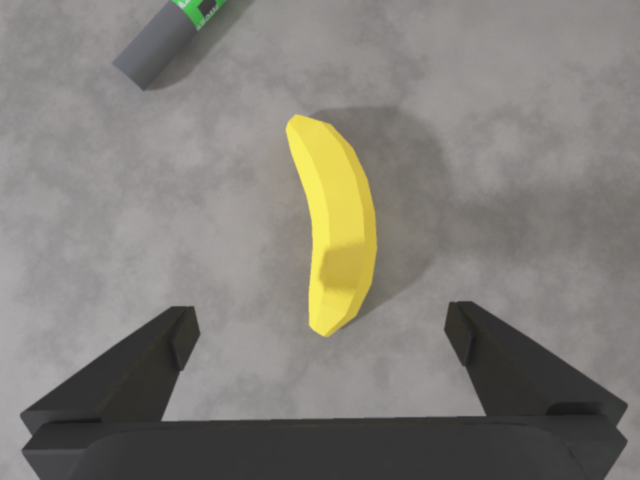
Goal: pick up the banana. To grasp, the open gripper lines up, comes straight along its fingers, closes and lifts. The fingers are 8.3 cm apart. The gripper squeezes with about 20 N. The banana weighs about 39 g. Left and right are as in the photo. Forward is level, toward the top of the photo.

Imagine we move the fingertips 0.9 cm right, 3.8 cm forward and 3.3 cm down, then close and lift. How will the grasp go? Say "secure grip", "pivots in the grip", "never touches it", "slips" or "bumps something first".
secure grip
